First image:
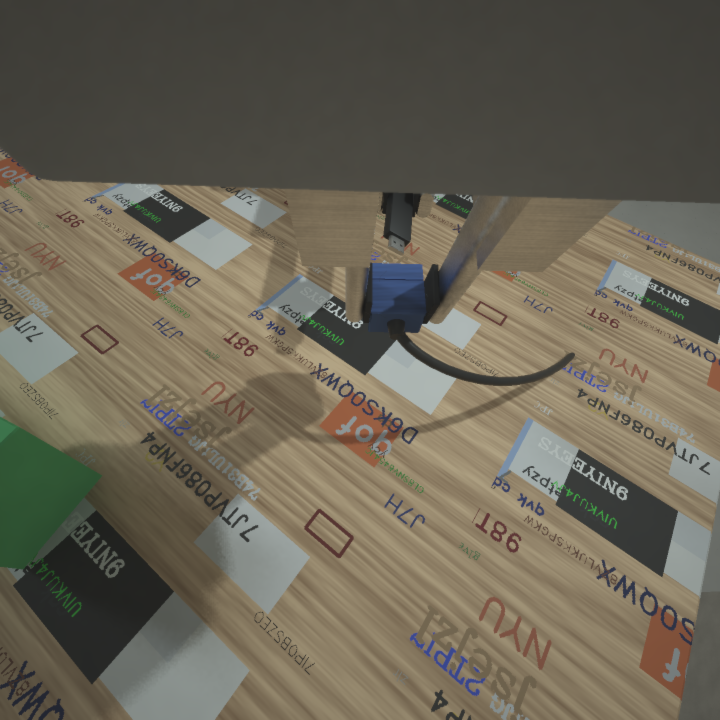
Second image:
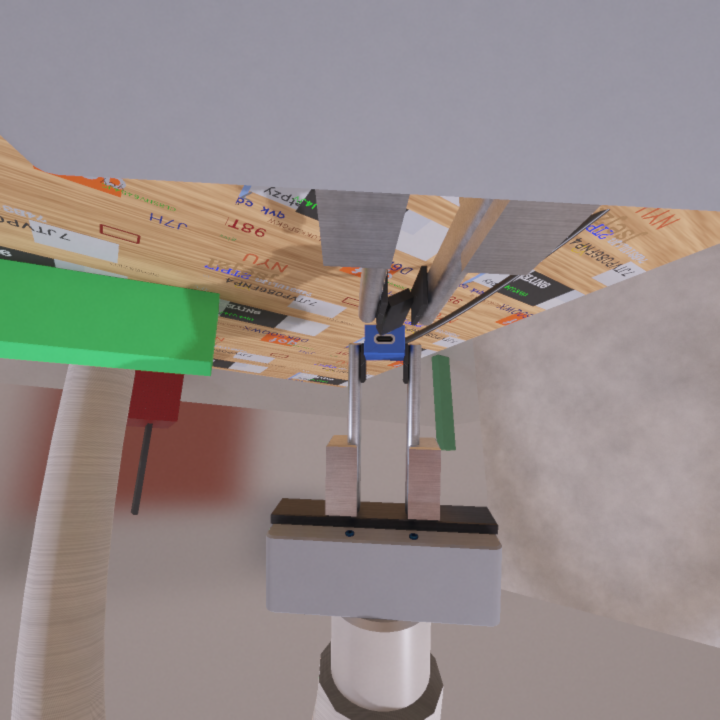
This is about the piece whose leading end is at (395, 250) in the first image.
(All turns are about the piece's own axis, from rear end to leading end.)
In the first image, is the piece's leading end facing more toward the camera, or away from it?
toward
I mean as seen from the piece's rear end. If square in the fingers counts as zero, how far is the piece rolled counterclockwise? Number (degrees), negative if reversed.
28
